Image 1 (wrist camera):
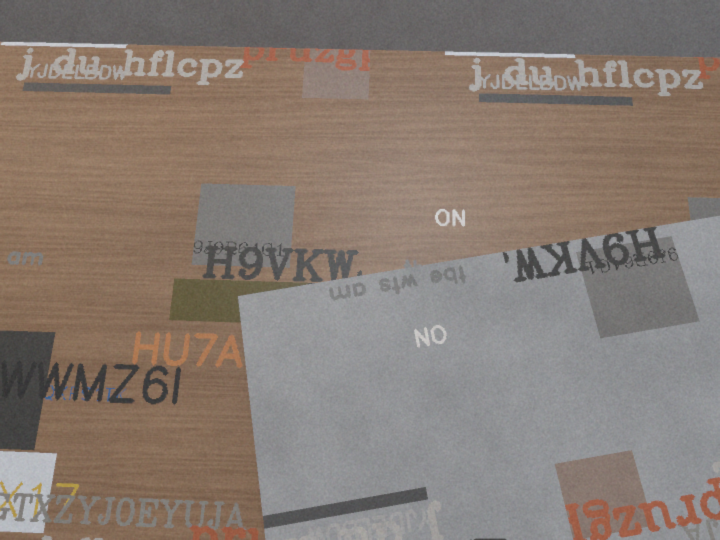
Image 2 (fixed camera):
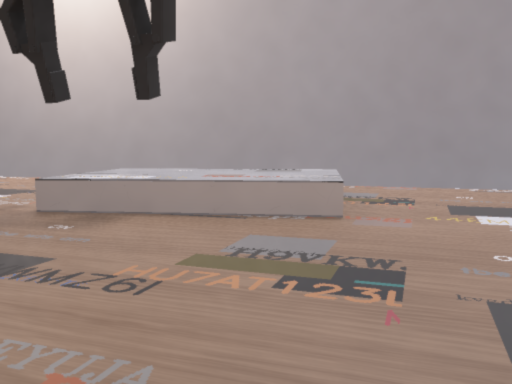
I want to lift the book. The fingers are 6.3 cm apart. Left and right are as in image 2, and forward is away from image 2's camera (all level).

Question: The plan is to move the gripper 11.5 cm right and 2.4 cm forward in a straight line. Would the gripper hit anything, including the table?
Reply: No
